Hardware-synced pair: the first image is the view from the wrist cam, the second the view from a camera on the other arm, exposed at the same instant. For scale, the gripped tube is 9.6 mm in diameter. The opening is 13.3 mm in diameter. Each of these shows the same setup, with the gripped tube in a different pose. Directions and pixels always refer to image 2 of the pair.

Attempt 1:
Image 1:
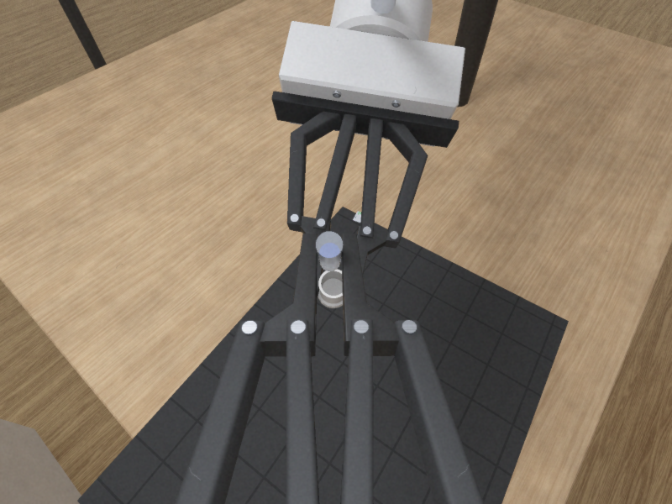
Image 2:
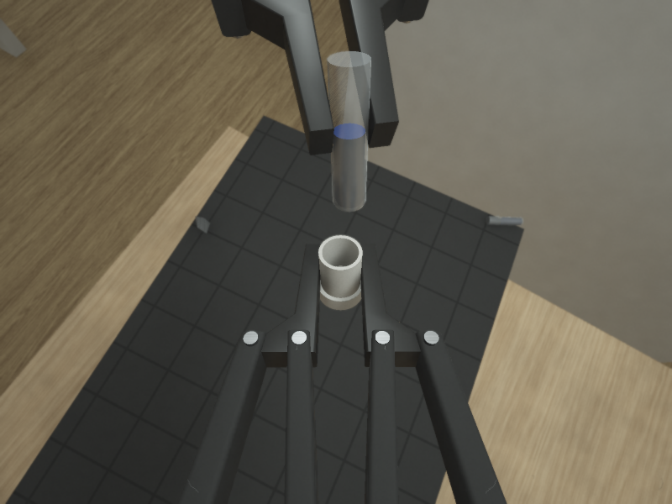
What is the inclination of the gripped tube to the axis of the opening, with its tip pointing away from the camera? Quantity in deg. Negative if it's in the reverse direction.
-7
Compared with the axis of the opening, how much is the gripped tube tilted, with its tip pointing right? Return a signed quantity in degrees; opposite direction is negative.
+1
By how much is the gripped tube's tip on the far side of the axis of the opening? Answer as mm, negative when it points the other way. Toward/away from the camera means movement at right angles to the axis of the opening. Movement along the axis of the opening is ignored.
-4
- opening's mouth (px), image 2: (340, 252)

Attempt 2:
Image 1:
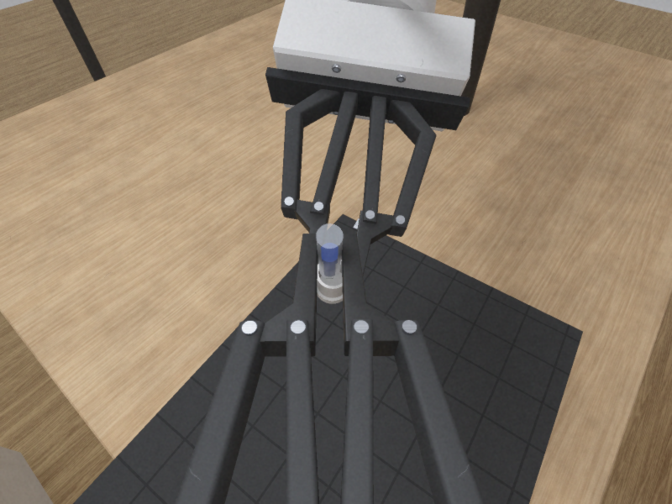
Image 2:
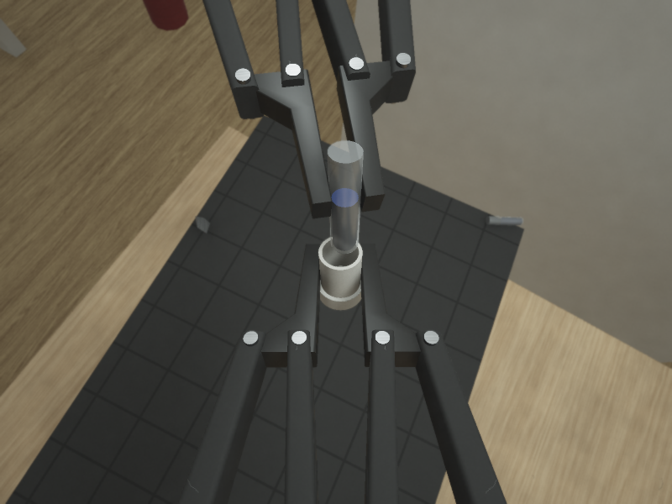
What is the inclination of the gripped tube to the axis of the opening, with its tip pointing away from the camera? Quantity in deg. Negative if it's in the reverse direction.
0
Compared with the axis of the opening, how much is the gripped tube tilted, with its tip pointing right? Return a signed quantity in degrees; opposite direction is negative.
0
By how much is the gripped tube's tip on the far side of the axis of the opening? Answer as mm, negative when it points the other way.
0
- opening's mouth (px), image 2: (340, 252)

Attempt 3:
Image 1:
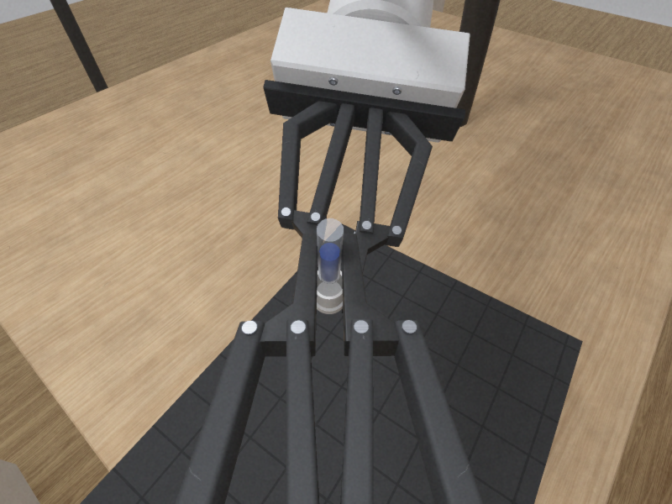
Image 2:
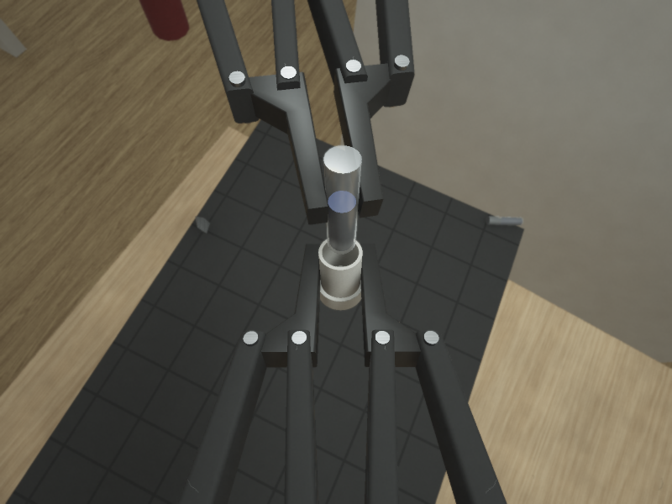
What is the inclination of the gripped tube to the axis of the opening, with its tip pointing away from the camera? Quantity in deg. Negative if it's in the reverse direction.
+6
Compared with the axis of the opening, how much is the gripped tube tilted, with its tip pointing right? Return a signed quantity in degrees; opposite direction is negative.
-1
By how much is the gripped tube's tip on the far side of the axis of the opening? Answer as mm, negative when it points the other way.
-2
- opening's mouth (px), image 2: (340, 252)
